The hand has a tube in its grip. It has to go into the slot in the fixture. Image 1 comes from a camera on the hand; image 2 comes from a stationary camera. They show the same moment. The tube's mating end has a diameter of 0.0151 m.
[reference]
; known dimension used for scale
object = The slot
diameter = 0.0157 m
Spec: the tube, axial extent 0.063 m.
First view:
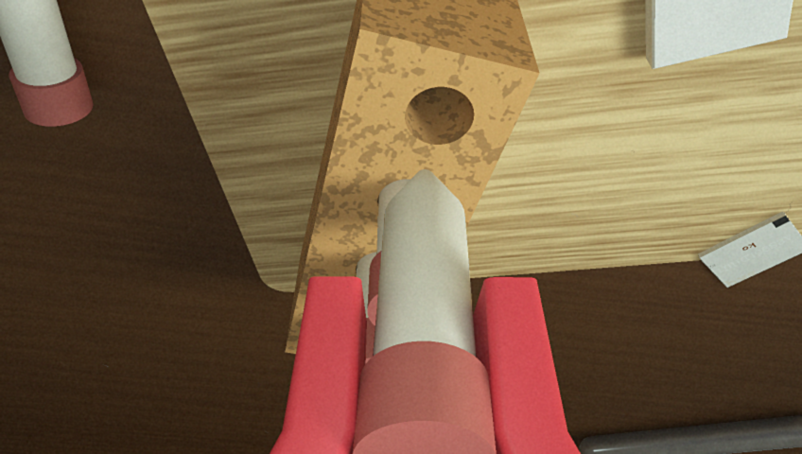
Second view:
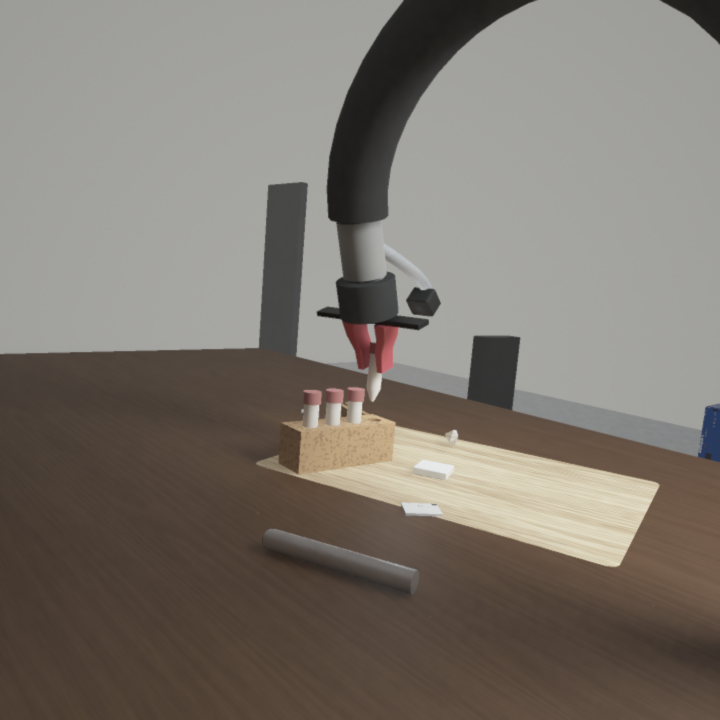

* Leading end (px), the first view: (424, 177)
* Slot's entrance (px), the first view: (439, 116)
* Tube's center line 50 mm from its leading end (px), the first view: (424, 376)
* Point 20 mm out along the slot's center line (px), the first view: (443, 173)
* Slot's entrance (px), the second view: (373, 419)
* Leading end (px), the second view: (371, 401)
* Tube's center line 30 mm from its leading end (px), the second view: (375, 373)
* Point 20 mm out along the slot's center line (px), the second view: (375, 401)
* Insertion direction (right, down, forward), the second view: [-0.08, 0.99, 0.13]
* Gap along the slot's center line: 20.1 mm
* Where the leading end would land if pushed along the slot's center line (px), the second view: (370, 419)
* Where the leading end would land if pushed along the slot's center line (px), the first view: (422, 120)
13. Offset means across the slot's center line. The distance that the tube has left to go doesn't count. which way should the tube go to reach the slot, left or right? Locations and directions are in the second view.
right
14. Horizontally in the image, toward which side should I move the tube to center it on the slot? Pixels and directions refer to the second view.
The right.
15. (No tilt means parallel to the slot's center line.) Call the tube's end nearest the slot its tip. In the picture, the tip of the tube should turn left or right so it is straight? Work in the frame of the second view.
right
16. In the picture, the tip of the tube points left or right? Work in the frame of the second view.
left
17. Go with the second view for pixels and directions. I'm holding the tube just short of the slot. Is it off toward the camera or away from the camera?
It's off away from the camera.
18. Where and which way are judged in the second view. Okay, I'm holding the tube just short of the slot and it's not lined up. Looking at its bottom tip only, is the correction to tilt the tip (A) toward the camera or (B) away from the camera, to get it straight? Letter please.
B
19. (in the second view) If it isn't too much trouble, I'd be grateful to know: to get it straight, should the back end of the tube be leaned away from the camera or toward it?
Toward
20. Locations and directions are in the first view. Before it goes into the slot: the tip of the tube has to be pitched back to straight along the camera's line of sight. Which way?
Toward the lens
